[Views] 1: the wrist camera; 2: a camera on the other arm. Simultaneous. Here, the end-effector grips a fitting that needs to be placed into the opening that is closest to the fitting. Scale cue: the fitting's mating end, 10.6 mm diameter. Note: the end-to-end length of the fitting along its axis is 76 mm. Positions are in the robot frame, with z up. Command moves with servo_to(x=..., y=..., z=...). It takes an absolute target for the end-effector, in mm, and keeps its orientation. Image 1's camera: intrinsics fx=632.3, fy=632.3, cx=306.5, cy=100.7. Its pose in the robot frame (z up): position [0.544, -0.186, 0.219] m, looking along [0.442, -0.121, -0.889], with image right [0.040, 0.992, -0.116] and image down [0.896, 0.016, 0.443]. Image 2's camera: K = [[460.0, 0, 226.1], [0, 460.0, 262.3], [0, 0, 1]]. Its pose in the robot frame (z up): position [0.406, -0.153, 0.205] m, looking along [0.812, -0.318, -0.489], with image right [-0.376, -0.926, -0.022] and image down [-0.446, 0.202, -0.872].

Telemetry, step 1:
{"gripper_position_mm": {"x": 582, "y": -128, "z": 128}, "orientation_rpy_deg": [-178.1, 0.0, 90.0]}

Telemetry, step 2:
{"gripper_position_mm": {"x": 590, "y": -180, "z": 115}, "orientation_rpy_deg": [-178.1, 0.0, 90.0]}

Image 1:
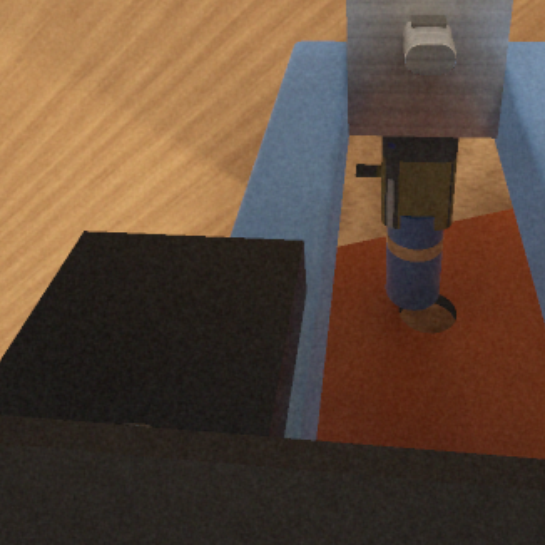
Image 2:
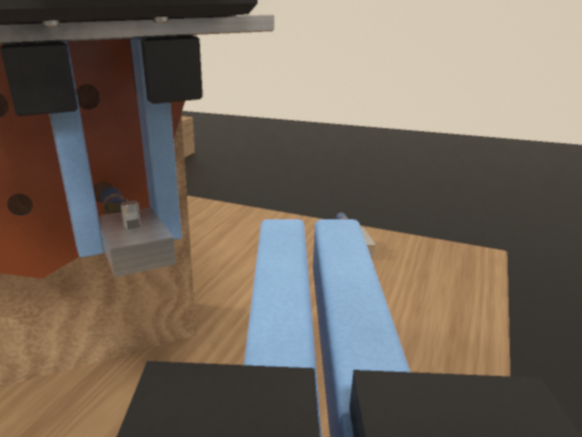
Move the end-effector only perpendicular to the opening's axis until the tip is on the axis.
servo_to(x=590, y=-177, z=117)
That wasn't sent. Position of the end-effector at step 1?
{"x": 582, "y": -128, "z": 128}
